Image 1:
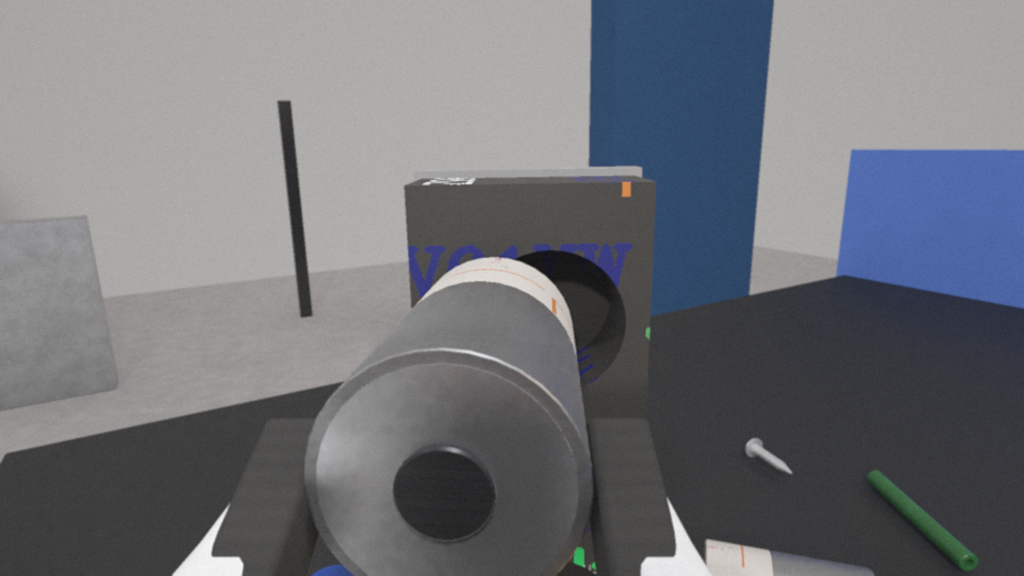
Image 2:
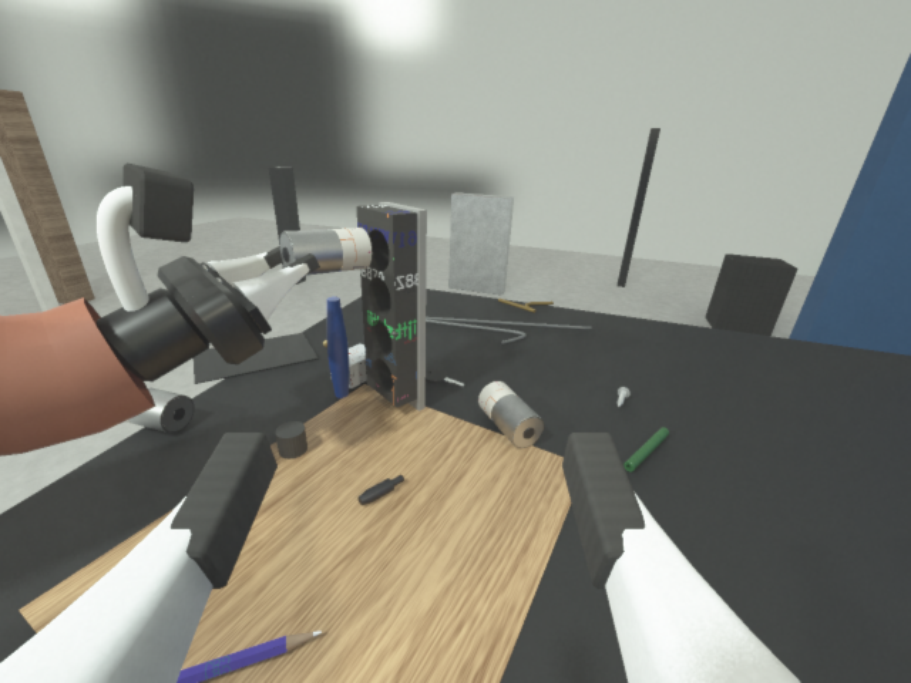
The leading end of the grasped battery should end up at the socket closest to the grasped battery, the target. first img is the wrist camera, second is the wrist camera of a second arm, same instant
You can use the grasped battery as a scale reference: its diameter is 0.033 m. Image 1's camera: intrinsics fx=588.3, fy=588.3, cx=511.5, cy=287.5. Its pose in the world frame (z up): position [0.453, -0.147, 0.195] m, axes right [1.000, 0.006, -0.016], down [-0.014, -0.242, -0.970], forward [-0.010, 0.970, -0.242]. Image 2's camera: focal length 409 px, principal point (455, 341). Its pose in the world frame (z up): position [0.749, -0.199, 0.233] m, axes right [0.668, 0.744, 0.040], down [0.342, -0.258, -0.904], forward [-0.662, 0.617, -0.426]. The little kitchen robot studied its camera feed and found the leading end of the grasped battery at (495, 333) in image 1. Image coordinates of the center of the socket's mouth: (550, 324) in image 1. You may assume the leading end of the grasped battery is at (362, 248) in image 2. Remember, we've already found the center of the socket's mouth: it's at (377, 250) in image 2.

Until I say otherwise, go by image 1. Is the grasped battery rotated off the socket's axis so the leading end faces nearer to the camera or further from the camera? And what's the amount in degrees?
further, 2 deg

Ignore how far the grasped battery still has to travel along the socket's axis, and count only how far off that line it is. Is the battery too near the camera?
Yes

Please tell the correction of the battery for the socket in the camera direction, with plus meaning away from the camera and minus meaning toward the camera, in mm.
+0.8 mm

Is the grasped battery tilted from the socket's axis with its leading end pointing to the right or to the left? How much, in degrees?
right, 3 deg

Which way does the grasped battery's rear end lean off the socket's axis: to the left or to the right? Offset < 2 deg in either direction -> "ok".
left
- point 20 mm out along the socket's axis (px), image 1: (556, 356)
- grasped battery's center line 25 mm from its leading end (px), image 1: (481, 375)
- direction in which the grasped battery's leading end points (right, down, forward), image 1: [0.06, -0.21, 0.98]
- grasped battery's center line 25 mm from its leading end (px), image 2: (333, 250)
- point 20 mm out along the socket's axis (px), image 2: (356, 253)
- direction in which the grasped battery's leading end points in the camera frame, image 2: [0.78, -0.21, 0.59]
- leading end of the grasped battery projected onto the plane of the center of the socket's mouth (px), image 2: (370, 247)
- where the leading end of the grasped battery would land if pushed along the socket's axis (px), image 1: (496, 323)

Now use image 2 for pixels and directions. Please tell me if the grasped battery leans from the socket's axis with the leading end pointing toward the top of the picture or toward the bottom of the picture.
down
